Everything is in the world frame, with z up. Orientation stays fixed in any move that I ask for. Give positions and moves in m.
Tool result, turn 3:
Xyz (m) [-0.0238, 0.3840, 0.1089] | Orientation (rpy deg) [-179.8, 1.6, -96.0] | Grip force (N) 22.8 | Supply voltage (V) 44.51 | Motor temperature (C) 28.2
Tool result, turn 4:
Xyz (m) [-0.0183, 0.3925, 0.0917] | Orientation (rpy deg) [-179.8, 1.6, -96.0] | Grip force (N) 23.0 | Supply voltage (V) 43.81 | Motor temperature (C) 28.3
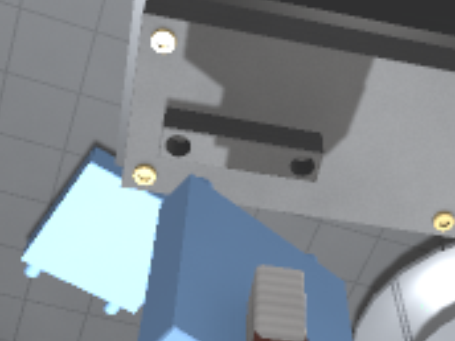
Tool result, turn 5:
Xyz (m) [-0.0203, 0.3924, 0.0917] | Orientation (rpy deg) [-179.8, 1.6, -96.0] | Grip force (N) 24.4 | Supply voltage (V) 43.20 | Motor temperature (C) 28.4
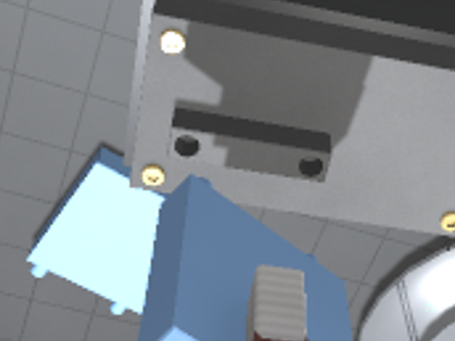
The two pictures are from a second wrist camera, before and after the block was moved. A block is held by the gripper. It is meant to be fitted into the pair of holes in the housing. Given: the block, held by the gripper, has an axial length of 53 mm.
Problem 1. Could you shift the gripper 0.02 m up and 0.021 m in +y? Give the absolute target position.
[-0.0203, 0.4134, 0.1117]

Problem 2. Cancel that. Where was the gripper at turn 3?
[-0.0238, 0.3840, 0.1089]

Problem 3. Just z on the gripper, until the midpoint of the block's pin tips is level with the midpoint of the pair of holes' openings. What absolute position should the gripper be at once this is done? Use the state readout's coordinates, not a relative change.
[-0.0203, 0.3924, 0.0660]

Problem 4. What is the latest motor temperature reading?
28.4 C
